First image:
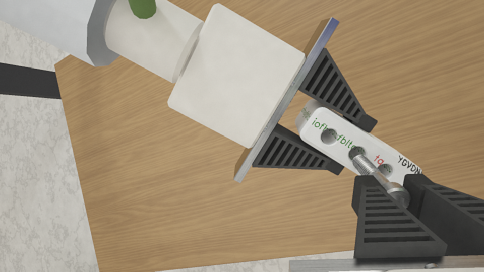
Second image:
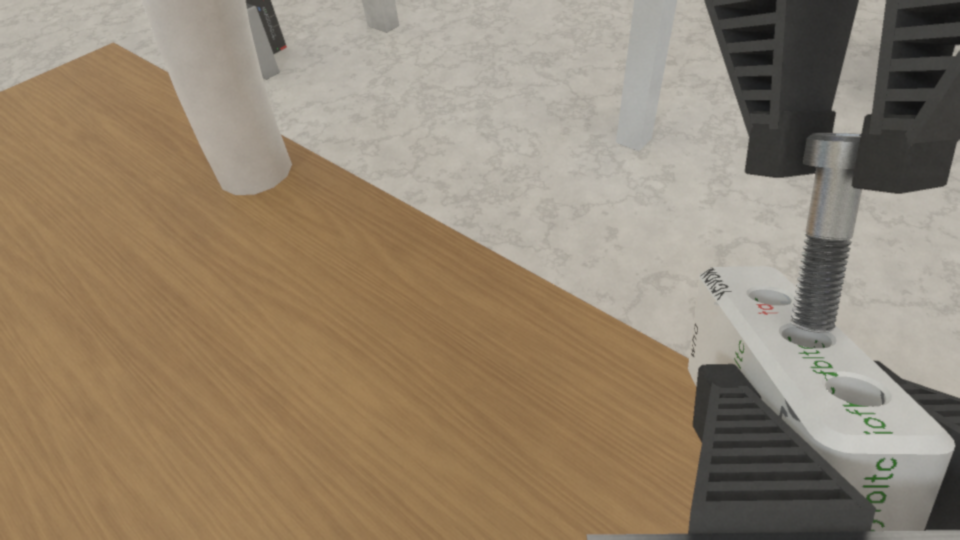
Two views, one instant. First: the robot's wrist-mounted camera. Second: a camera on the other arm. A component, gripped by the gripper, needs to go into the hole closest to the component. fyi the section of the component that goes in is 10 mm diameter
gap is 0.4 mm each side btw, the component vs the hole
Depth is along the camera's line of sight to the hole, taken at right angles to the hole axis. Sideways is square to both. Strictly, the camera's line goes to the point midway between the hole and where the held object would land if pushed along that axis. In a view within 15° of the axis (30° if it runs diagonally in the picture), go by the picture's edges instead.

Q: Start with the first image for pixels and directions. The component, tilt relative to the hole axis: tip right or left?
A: Left
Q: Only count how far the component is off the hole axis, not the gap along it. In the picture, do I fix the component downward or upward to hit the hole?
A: Fix it upward in the picture.
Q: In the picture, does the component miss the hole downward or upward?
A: It misses downward in the picture.
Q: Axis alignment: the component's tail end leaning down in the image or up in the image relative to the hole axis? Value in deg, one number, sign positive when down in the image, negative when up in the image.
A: 5
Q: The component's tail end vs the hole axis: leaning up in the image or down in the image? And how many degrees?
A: Down, 5°
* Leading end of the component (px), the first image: [359, 160]
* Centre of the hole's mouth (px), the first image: [357, 154]
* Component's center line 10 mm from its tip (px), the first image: [366, 168]
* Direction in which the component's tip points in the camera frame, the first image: [0.00, -0.36, 0.93]
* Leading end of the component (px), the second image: [811, 325]
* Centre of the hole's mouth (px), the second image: [807, 335]
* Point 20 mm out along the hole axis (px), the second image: [823, 259]
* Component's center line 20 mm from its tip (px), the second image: [826, 247]
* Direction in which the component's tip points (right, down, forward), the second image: [0.01, 0.95, 0.30]
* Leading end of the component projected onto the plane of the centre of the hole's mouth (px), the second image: [811, 327]
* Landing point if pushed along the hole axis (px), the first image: [359, 160]
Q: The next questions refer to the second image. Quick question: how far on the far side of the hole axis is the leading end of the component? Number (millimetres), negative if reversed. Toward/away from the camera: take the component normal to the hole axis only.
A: 4.4
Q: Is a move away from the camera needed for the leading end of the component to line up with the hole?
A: No
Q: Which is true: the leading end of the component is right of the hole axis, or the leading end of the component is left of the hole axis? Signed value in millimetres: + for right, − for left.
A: 0.6
